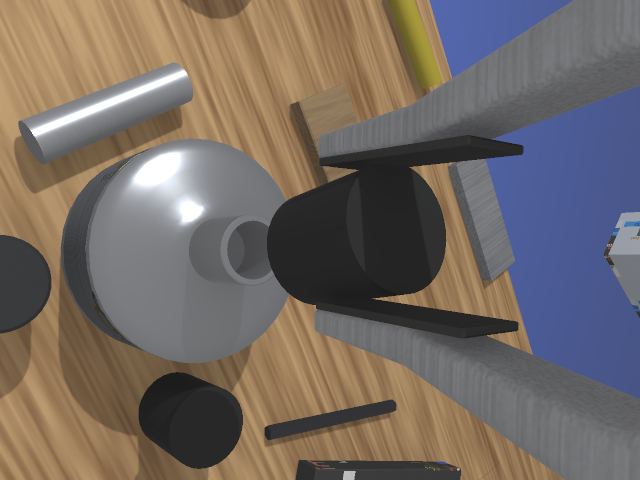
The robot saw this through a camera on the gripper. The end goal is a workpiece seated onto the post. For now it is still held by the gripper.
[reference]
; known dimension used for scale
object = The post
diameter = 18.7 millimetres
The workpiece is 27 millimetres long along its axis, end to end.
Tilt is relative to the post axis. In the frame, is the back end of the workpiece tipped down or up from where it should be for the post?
up

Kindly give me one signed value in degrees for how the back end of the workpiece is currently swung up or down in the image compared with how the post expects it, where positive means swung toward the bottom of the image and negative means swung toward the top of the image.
-8°
